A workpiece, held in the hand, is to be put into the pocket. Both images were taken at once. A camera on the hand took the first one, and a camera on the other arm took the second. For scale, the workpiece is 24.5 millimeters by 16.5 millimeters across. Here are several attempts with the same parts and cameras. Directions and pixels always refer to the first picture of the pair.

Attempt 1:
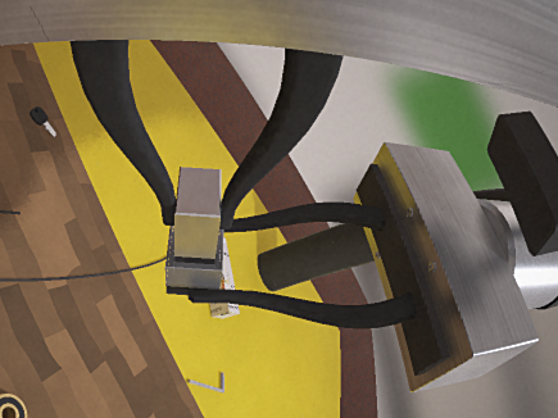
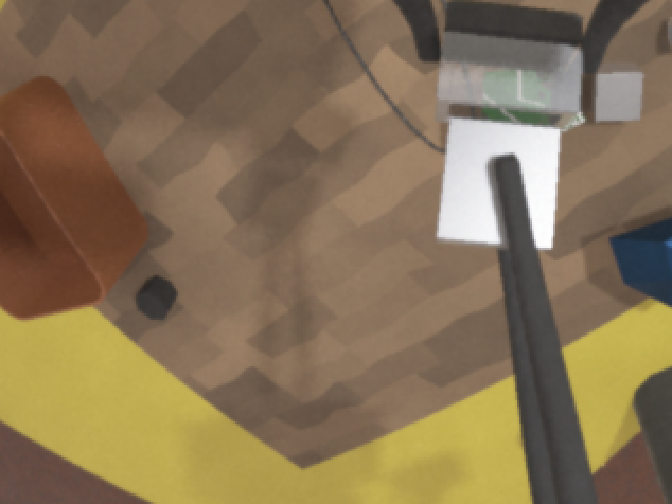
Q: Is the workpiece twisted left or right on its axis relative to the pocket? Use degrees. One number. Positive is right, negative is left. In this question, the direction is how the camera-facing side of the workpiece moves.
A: 0

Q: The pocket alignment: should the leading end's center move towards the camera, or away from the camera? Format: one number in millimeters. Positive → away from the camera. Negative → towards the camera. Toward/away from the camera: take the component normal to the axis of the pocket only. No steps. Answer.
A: 0.0

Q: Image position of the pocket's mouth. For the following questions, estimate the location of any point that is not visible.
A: (196, 237)

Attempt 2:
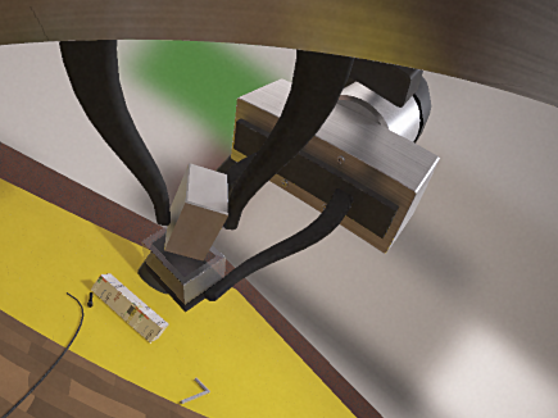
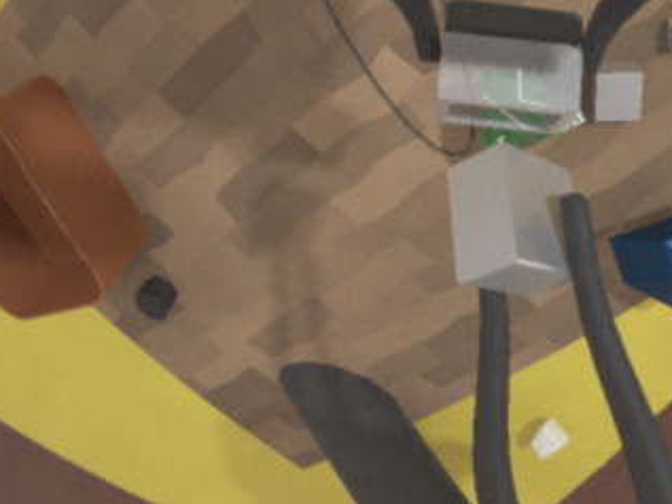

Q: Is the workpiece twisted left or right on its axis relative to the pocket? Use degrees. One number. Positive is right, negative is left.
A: -42

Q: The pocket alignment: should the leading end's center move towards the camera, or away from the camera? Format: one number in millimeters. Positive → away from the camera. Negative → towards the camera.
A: +2.2

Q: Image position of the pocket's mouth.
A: (182, 248)

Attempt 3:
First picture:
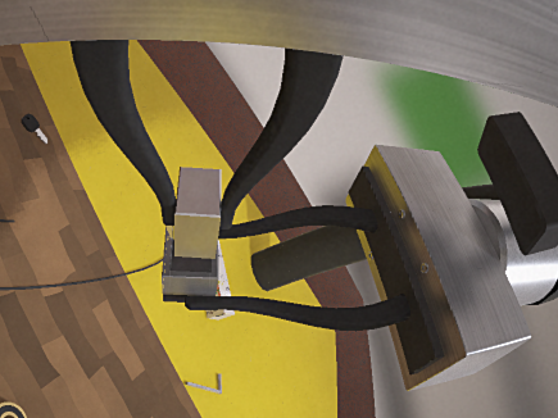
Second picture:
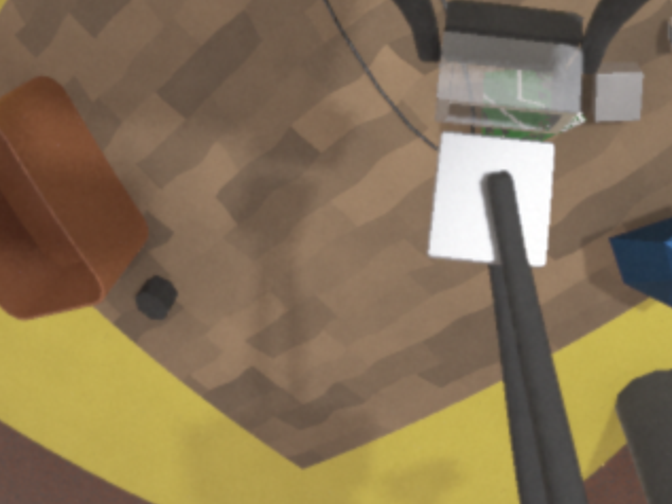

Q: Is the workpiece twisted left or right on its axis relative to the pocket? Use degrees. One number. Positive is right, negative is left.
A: -2

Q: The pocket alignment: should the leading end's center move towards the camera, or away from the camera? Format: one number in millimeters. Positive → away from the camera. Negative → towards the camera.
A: -1.7

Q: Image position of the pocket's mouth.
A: (191, 246)
